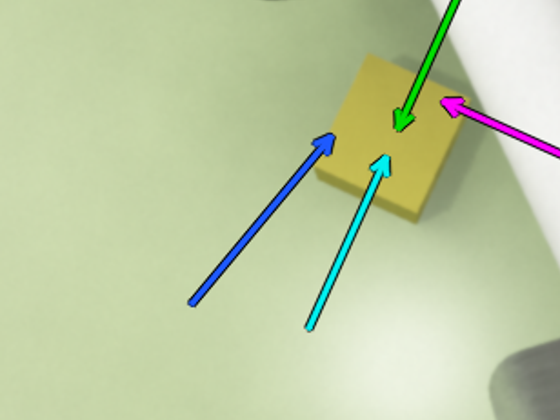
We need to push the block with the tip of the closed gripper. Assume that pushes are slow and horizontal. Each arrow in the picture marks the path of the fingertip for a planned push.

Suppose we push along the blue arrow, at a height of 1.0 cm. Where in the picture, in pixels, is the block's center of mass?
(392, 140)

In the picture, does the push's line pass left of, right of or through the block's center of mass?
Left of it

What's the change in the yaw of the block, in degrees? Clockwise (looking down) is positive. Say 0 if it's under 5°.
20
